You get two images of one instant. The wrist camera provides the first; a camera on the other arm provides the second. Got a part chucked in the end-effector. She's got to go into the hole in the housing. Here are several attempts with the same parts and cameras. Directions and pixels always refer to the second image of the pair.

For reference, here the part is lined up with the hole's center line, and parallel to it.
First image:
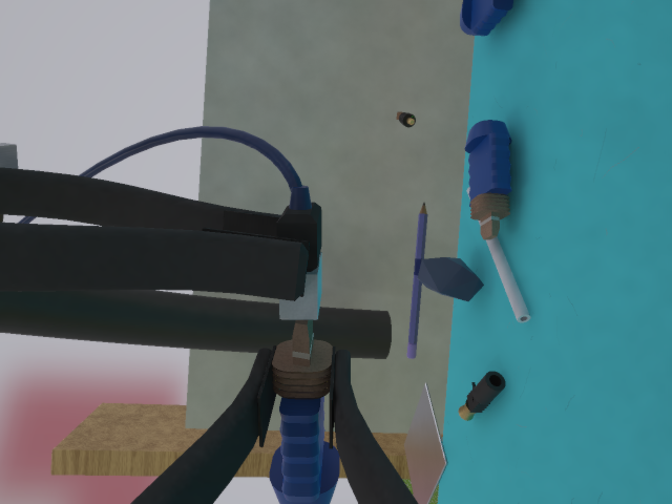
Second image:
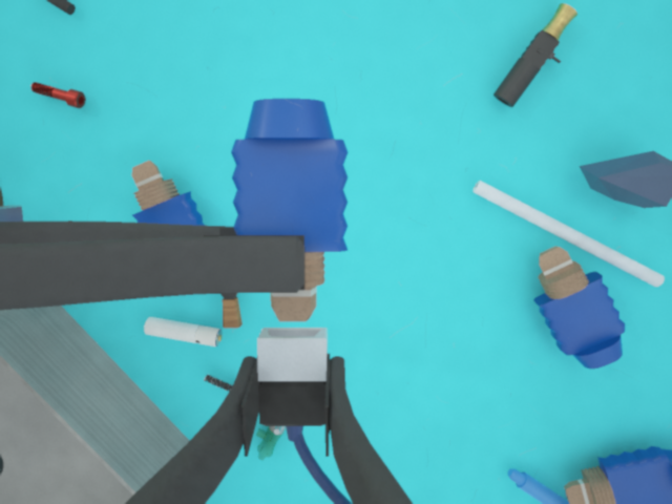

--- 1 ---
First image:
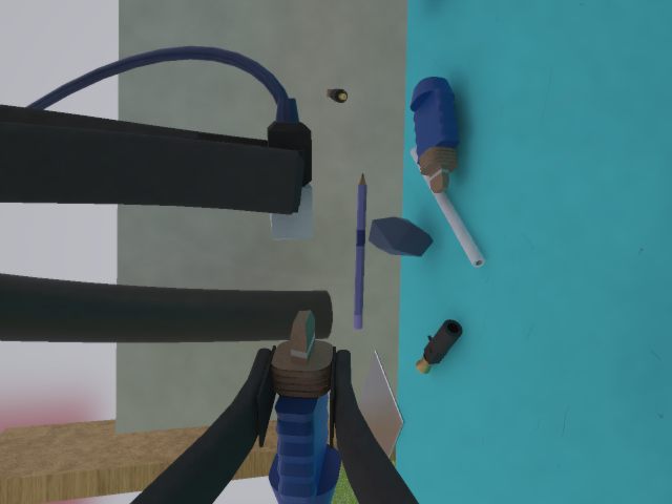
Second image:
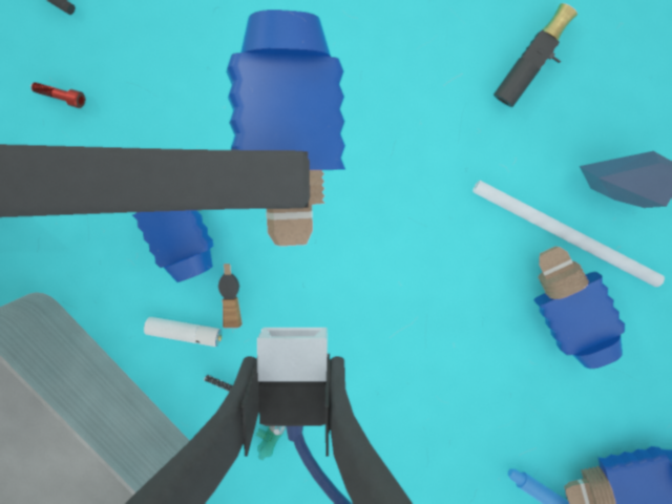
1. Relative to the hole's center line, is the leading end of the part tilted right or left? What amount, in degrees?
right, 1°
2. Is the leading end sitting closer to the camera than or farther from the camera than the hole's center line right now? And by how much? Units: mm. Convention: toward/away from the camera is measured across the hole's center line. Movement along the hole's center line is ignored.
farther, 3.0 mm
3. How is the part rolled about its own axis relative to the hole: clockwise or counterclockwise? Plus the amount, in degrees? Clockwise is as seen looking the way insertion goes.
counterclockwise, 16°
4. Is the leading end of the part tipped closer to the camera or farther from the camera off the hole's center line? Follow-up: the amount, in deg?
0°
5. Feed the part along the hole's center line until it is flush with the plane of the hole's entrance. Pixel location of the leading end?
(293, 329)

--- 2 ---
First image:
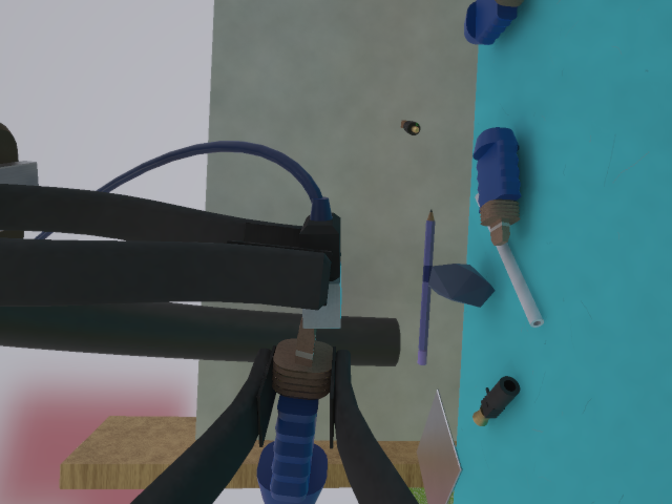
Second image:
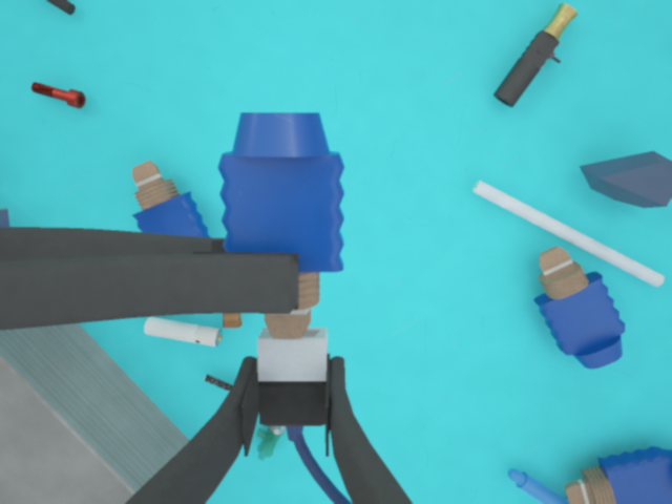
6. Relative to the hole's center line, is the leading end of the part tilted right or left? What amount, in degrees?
right, 1°
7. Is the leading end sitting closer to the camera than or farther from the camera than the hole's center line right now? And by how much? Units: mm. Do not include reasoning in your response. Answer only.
closer, 4.3 mm
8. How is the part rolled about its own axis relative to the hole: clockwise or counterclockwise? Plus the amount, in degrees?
0°
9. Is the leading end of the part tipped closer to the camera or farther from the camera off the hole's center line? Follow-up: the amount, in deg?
farther, 8°
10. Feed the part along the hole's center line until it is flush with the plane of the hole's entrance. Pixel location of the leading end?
(287, 337)

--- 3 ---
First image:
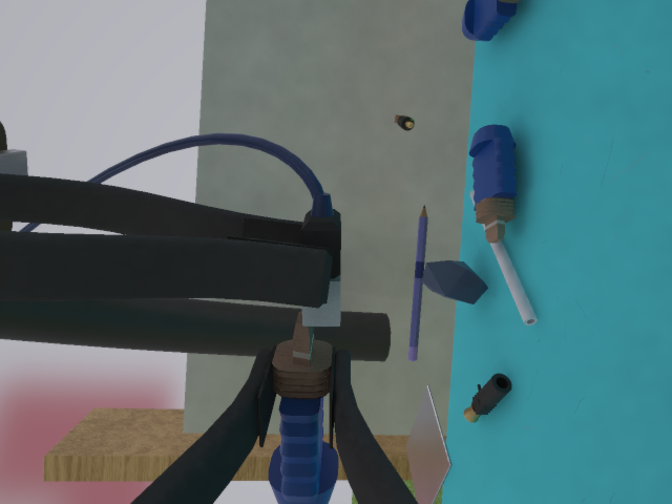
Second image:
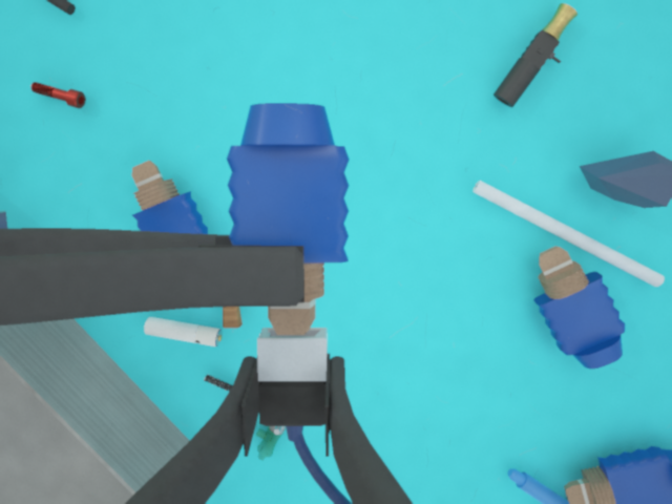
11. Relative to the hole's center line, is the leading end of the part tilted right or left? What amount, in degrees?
0°
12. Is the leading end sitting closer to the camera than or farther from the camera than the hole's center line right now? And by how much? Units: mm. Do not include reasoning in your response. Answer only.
closer, 5.9 mm
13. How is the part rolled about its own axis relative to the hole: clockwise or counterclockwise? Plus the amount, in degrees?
counterclockwise, 1°
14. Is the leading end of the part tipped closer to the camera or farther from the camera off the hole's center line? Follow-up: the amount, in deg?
farther, 1°
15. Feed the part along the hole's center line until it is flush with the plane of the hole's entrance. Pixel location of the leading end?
(291, 338)

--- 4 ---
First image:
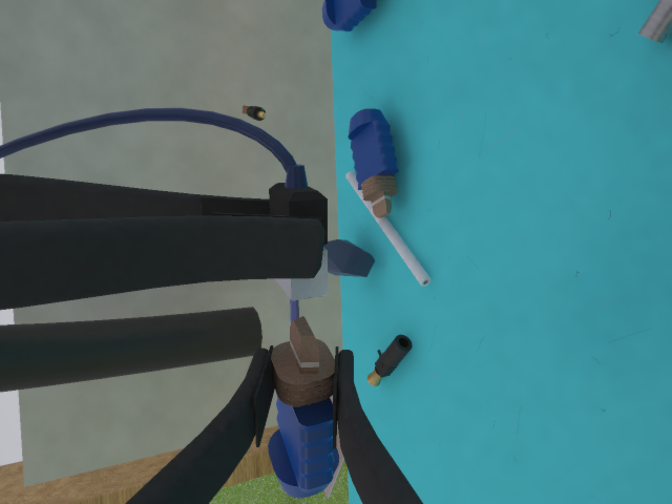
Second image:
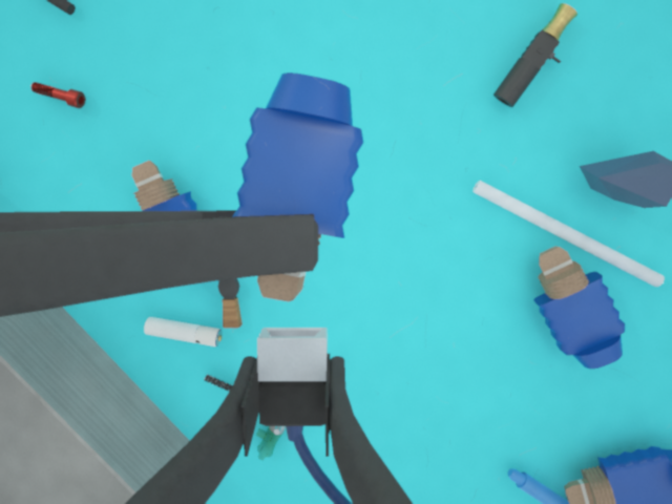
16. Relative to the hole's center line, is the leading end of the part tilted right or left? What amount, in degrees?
left, 11°
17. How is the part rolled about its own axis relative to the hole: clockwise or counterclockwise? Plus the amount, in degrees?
counterclockwise, 1°
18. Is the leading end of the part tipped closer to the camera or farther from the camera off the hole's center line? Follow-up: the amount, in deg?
closer, 1°
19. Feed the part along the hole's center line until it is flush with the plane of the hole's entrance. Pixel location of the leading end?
(277, 332)

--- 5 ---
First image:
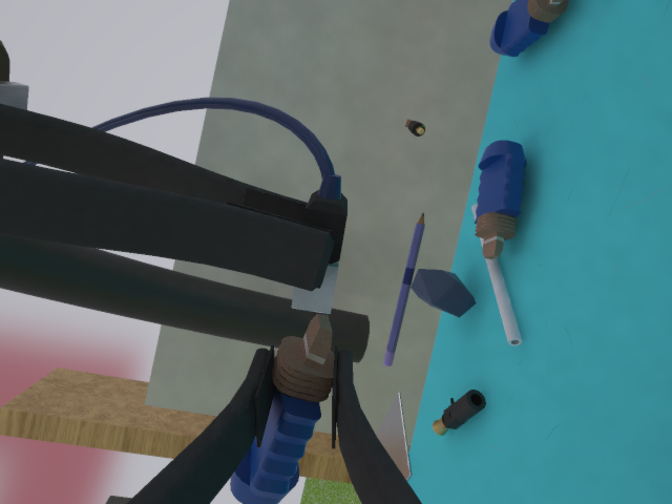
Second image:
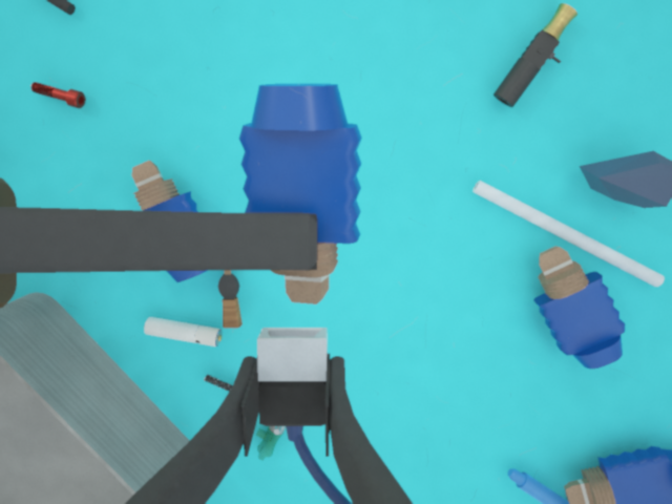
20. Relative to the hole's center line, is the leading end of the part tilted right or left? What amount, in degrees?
right, 1°
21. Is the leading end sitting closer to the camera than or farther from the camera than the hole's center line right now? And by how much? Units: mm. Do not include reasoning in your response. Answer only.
farther, 4.2 mm
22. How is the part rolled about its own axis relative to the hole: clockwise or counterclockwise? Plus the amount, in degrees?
clockwise, 11°
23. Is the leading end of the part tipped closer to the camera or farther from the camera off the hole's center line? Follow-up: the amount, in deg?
farther, 12°
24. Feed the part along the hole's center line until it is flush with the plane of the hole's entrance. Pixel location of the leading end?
(305, 327)
